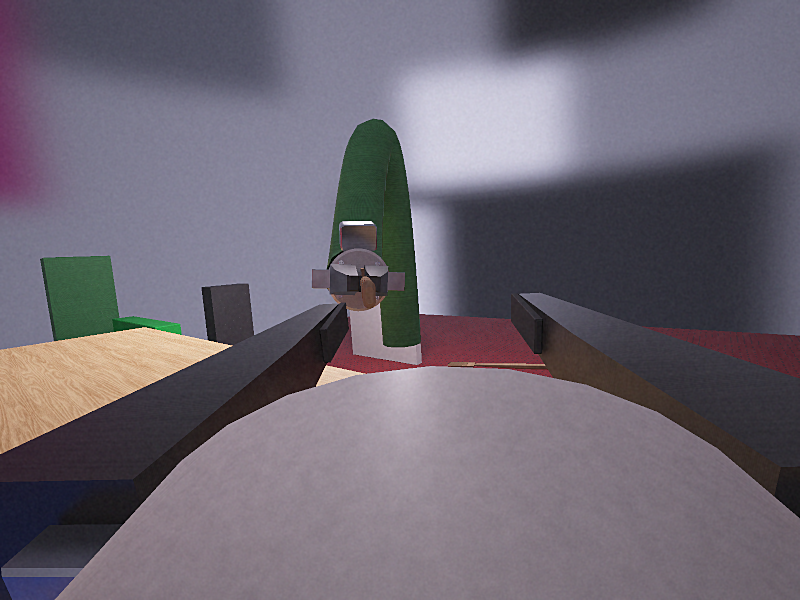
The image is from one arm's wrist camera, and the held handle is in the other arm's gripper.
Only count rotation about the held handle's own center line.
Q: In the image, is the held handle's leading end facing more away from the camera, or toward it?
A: Toward

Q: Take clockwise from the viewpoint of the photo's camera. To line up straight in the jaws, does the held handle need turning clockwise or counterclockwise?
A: Clockwise

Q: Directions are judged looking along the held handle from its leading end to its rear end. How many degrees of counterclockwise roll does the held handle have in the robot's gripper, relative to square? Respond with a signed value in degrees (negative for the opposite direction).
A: 4.3
